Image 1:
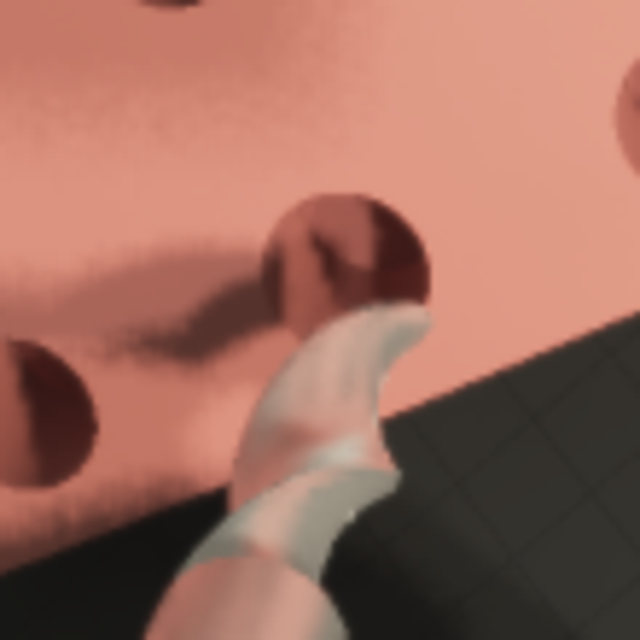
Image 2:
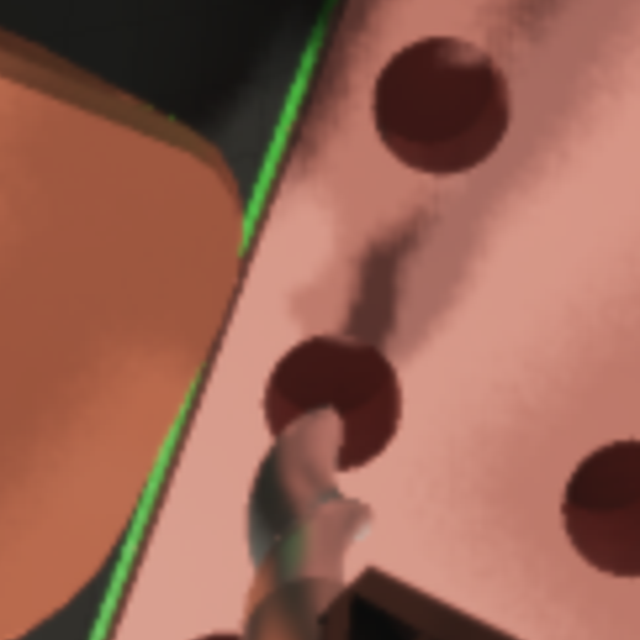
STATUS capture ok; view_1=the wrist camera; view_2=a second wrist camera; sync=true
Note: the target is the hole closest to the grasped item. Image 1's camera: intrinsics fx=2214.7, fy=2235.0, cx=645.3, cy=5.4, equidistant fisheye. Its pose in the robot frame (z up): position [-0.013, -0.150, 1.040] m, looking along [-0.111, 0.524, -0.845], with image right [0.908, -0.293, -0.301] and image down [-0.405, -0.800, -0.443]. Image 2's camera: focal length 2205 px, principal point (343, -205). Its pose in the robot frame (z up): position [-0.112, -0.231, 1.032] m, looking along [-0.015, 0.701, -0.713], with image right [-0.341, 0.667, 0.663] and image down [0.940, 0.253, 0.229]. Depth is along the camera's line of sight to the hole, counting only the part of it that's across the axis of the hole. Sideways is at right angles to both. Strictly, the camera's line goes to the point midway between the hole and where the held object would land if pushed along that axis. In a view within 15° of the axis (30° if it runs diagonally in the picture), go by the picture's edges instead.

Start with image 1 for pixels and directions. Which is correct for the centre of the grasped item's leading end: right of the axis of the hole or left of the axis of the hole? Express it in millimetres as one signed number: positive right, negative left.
3.1
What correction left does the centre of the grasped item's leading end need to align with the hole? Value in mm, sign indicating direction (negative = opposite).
3.1
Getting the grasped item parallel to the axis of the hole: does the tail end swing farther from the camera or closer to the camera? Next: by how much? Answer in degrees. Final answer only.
0°
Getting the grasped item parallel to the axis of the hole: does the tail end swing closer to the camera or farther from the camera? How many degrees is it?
0°
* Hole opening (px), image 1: (345, 275)
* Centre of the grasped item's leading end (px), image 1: (365, 337)
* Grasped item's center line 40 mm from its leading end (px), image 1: (265, 604)
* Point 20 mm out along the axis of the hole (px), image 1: (302, 375)
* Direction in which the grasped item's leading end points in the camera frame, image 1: [0.02, -0.22, 0.97]
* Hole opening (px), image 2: (333, 403)
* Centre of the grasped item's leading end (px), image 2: (307, 461)
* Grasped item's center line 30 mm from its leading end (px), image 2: (312, 579)
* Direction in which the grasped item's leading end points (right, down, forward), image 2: [-0.03, 0.01, 1.00]
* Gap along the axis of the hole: 11.7 mm
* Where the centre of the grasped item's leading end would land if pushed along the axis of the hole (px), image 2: (306, 424)
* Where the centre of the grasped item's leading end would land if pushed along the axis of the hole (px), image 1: (386, 281)
